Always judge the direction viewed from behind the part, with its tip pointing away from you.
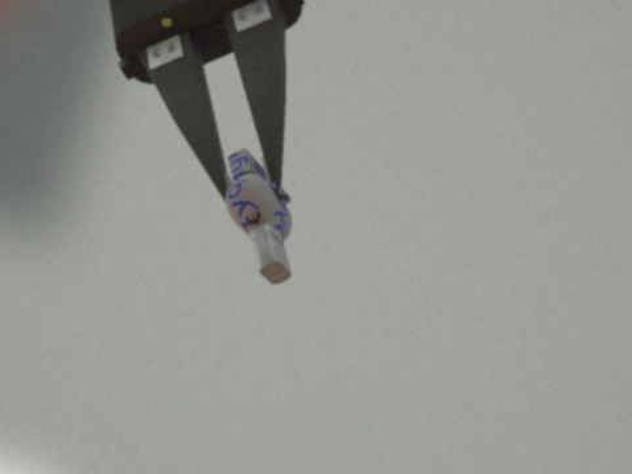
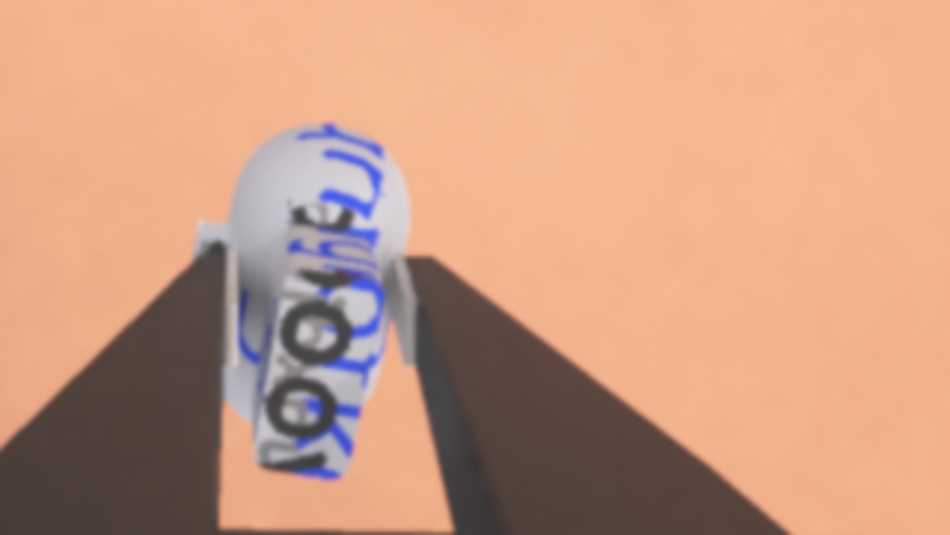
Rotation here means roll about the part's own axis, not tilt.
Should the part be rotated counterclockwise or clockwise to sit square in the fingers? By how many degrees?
Counterclockwise, 9.7 degrees
